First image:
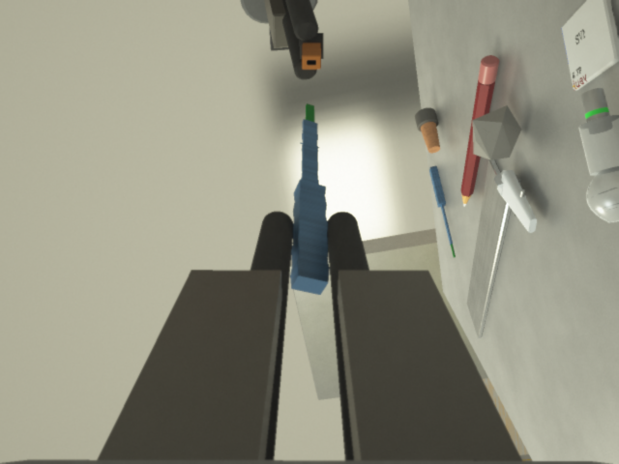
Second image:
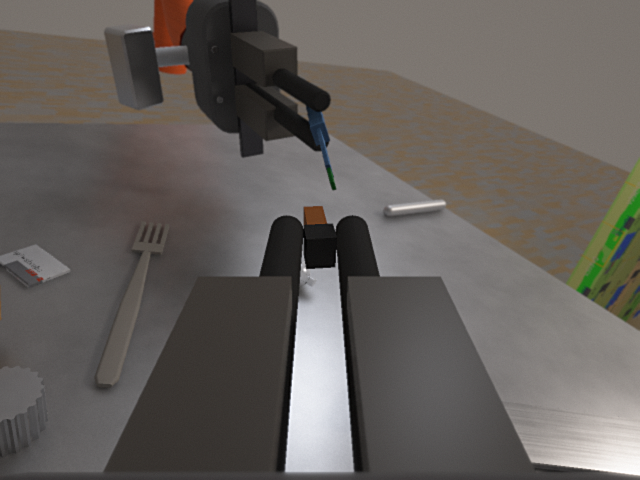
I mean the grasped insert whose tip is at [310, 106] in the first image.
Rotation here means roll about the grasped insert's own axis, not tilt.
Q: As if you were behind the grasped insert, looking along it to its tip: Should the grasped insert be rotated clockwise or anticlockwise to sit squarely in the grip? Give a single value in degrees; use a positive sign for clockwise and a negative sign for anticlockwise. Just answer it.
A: -20

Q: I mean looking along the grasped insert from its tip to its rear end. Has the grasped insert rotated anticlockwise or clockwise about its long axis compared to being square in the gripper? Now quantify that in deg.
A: Anticlockwise, 20 deg
